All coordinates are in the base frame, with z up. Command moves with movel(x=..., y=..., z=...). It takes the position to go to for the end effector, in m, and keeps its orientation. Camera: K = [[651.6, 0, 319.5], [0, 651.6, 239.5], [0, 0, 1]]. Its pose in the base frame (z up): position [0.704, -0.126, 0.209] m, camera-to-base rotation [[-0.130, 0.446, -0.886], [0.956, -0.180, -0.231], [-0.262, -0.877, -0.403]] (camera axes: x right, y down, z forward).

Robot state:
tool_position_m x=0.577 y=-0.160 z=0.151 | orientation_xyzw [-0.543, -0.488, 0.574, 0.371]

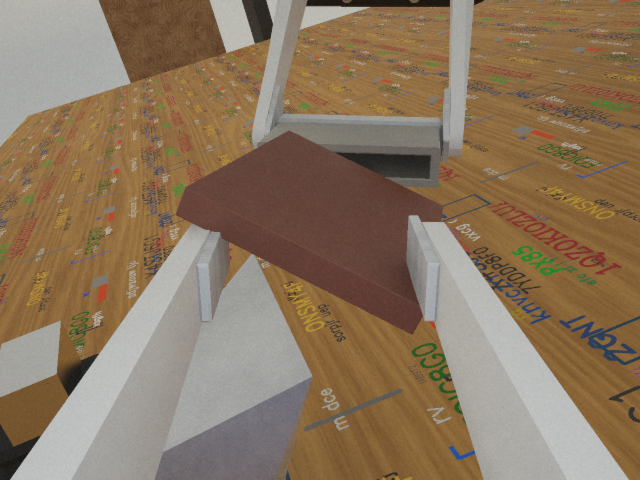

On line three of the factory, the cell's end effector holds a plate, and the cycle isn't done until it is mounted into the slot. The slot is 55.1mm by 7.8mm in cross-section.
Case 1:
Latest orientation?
[-0.543, -0.488, 0.574, 0.371]
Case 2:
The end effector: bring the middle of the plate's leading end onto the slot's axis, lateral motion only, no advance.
movel(x=0.577, y=-0.166, z=0.153)
